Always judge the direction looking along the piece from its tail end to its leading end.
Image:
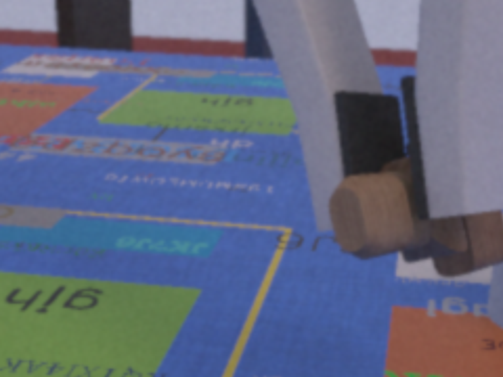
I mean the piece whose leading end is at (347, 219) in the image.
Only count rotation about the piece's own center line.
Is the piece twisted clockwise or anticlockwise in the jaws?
Clockwise
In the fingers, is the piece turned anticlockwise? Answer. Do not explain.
No
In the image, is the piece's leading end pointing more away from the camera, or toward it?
Toward
